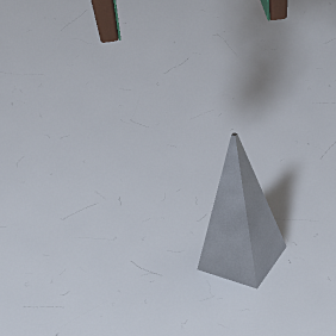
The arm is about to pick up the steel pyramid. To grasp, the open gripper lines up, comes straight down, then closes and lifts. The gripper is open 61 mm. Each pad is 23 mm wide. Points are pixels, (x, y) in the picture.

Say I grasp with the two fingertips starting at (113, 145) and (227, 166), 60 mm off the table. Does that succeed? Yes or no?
No
